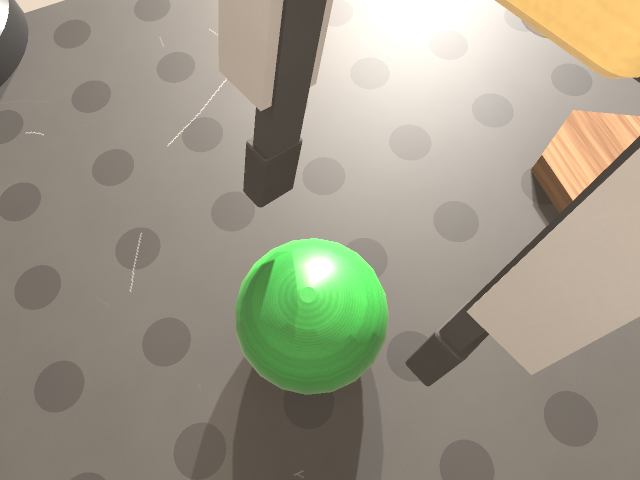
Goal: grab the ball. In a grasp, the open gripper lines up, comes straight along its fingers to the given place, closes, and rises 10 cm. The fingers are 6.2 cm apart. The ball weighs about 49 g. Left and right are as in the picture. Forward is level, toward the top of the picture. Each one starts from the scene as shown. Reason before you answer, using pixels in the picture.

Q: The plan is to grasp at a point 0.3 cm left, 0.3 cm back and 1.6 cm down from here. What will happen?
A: Open fingertips: (272, 227) and (401, 365)
Their height above the table: 4.3 cm
Way in: clear.
The fingers overlap it by 0.9 cm from their tips.
They meet a corner or a slope.
That's too steep for friction to hold.
Answer: It slips out of the fingers as they lift.

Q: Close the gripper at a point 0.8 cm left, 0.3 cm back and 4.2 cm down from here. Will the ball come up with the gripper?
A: Open fingertips: (268, 254) and (379, 375)
Their height above the table: 1.8 cm
Way in: clear.
The fingers overlap it by 3.5 cm from their tips.
Width at the pads: 5.3 cm
Once gripped, the pads press on it head-on.
Weight: about 49 g
Center of mass: (311, 314)
The pads can hold that.
Answer: Yes

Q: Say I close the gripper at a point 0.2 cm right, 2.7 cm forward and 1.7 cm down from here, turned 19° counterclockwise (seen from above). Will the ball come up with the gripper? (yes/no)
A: Open fingertips: (271, 172) and (428, 249)
Their height above the table: 4.2 cm
Way in: clear.
Between the pads: nothing. They close 1.3 cm to the side of it.
Answer: no

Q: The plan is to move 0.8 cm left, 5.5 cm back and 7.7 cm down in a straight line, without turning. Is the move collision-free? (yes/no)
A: Path of the gripper's tip: (344, 268) to (321, 460)
Height above the table: 6.0 cm to -1.8 cm
After 2.1 cm, a finger hits the ball at (275, 251).
Answer: no

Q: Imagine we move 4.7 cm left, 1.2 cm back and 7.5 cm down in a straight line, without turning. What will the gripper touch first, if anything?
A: Path of the gripper's tip: (344, 268) to (231, 350)
Height above the table: 6.0 cm to -1.6 cm
After 3.1 cm, a finger hits the ball at (369, 362).
Answer: The ball

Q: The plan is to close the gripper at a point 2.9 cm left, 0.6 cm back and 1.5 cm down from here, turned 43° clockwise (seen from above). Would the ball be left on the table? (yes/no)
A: Open fingertips: (247, 402) and (259, 213)
Their height above the table: 4.5 cm
Way in: clear.
The fingers overlap it by 0.9 cm from their tips.
They meet a corner or a slope.
That's too steep for friction to hold.
Answer: yes
